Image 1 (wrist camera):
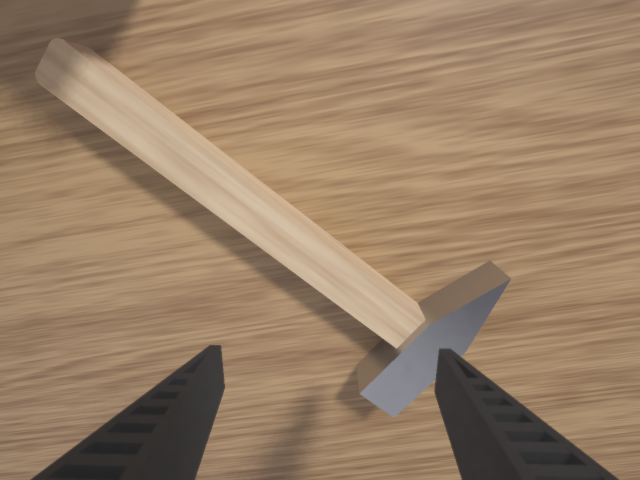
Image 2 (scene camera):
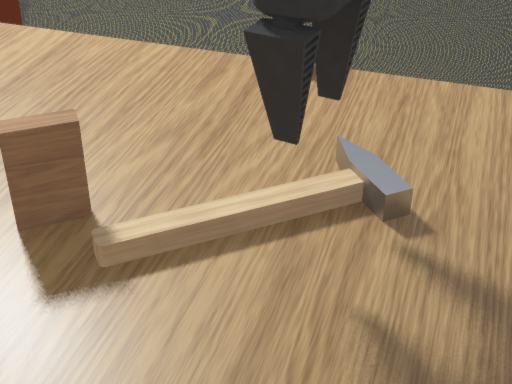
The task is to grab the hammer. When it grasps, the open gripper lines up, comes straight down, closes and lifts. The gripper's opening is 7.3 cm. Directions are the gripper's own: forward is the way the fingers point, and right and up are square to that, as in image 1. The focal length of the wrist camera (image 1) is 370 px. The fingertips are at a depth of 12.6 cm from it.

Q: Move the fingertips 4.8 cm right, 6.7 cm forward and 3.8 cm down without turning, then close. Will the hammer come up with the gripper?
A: Yes.

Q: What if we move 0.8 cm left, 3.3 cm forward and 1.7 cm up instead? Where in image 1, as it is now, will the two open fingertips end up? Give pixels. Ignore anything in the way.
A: (221, 281) and (397, 283)

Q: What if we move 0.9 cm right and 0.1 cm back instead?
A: (249, 369) and (466, 373)

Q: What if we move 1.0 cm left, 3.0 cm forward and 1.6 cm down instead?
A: (223, 354) and (391, 357)

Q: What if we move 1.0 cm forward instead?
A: (230, 349) and (429, 353)
